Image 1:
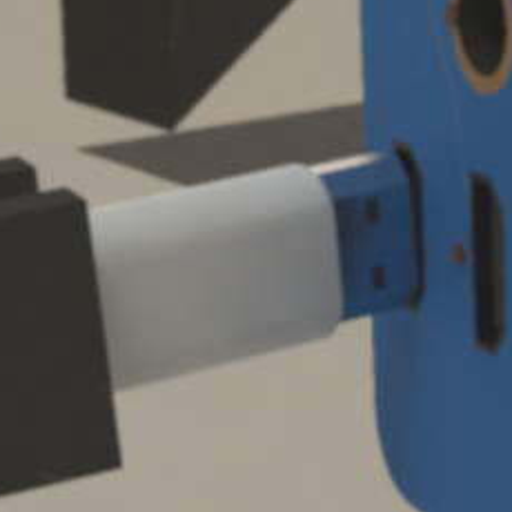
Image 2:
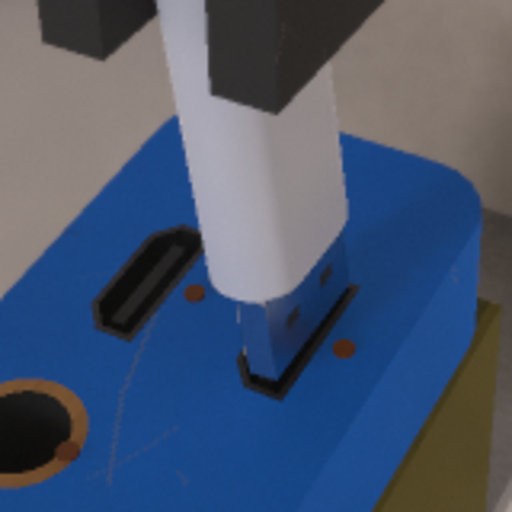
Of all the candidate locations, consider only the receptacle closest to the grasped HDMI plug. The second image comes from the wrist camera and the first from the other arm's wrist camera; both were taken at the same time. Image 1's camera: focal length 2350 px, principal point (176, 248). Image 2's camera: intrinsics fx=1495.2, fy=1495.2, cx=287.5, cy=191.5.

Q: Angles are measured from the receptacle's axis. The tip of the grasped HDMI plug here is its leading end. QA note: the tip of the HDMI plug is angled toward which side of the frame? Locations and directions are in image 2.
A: Right

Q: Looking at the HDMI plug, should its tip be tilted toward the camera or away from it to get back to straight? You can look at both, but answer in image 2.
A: away

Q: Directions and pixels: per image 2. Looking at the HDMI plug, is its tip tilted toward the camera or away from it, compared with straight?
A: toward

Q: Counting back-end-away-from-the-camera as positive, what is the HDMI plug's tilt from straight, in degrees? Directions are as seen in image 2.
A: 6 degrees
